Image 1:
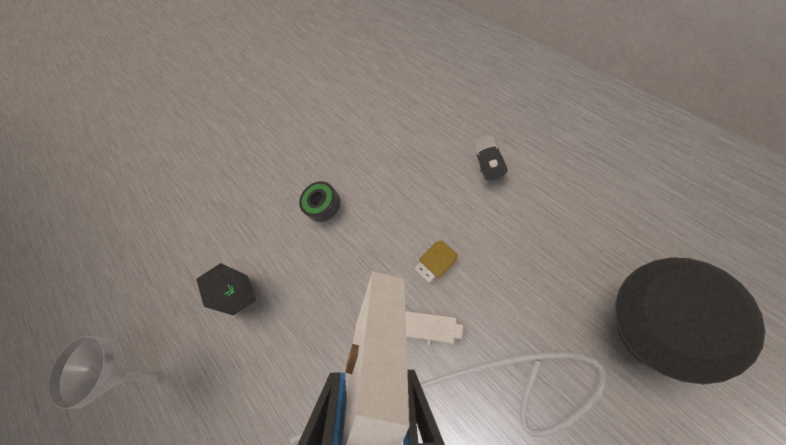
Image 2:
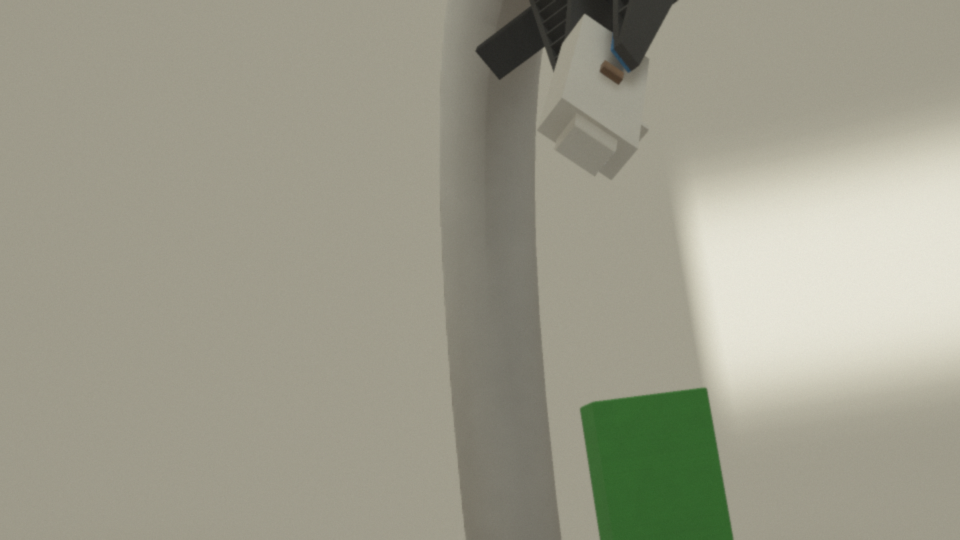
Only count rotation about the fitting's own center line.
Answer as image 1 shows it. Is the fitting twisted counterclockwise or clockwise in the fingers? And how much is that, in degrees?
Clockwise, 17°

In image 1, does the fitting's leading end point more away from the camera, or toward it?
Away
